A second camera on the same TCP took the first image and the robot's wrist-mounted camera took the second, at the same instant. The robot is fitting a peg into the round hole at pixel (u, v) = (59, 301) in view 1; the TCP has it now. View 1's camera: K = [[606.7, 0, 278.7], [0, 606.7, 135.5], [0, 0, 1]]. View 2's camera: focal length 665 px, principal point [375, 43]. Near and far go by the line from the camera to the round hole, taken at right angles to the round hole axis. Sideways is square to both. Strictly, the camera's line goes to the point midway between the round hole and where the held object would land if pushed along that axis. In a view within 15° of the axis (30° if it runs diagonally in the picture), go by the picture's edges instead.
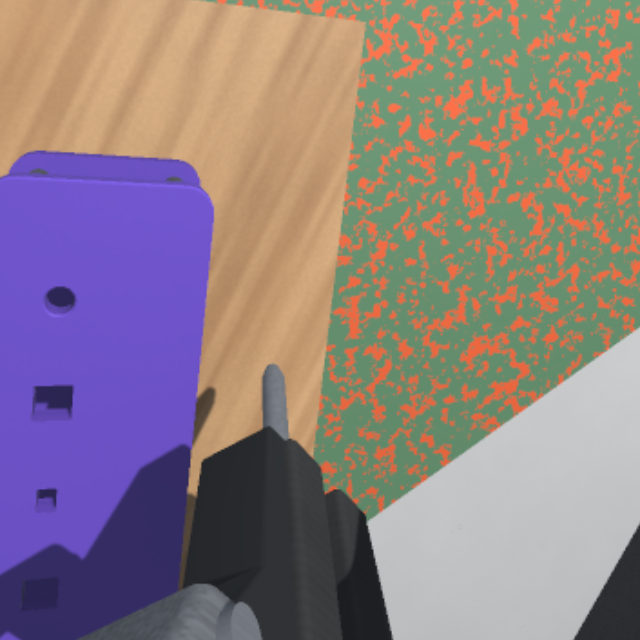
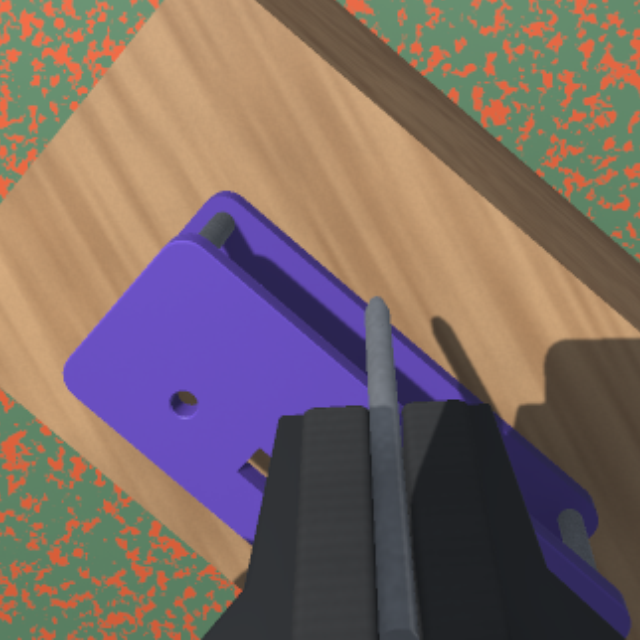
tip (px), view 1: [272, 368]
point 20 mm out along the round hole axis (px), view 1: [42, 362]
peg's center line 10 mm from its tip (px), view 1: [274, 413]
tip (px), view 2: [376, 301]
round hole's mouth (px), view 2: [183, 405]
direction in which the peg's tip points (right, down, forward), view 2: [-0.05, -0.40, 0.92]
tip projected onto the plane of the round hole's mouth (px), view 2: [376, 300]
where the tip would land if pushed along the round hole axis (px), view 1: [271, 367]
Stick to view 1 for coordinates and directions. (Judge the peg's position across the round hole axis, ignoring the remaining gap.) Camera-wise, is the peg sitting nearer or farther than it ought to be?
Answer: farther
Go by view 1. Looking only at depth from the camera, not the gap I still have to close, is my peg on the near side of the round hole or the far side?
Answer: It's on the far side.
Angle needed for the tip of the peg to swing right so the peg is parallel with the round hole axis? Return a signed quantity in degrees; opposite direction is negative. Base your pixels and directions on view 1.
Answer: -12
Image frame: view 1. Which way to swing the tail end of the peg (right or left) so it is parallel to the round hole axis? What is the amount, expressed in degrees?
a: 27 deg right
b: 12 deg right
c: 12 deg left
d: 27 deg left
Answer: b
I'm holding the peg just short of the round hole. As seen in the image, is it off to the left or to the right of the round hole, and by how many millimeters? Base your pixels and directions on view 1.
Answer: To the right, 34.2 mm
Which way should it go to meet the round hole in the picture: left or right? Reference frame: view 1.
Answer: Left
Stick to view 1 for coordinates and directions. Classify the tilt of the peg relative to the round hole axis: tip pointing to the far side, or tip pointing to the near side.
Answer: near side
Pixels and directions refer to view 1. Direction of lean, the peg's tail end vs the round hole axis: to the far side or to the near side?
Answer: far side
